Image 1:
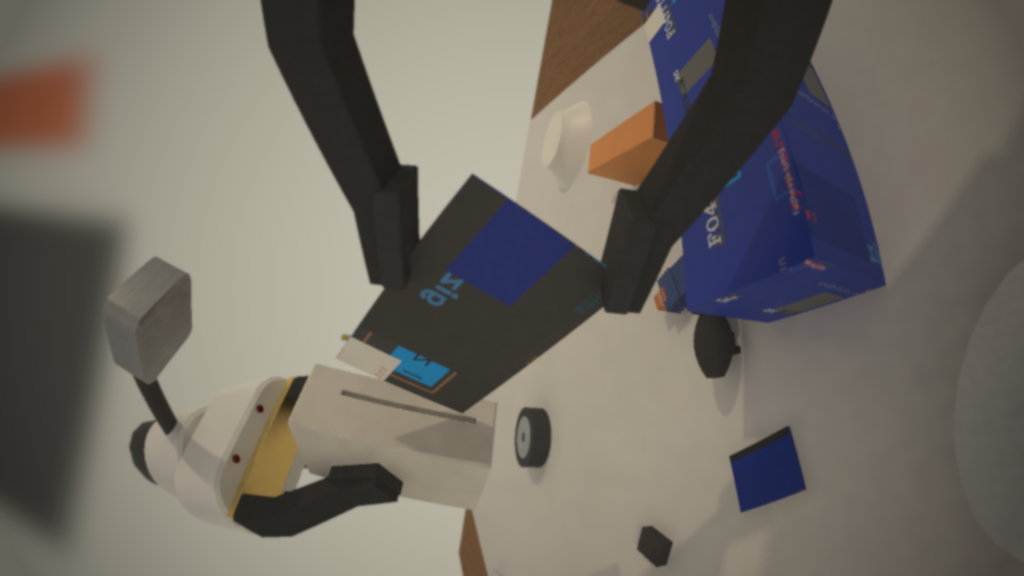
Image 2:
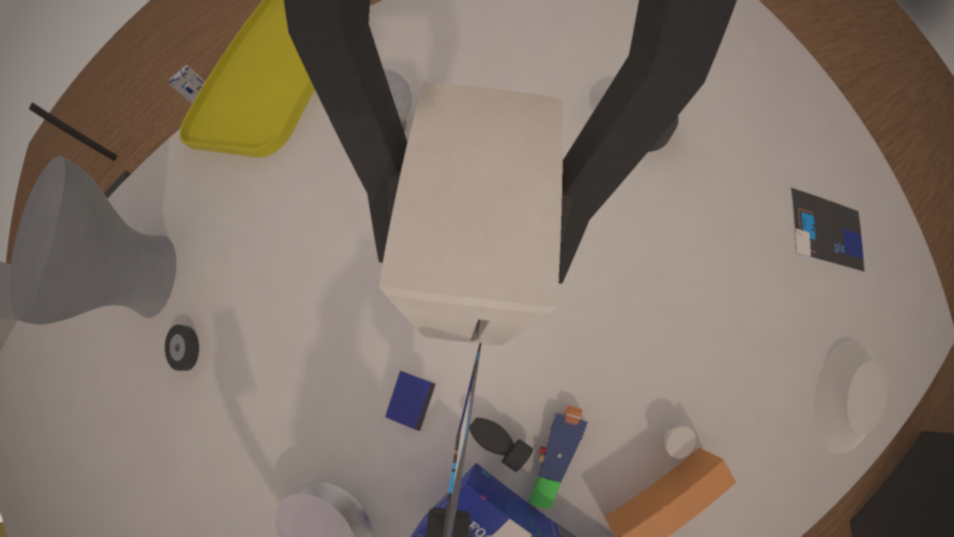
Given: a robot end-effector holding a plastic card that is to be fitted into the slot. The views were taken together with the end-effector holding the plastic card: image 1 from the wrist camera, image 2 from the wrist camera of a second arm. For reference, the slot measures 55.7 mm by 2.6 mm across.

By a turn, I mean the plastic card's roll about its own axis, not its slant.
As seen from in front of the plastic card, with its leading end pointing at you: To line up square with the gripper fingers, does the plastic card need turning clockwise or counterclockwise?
counterclockwise
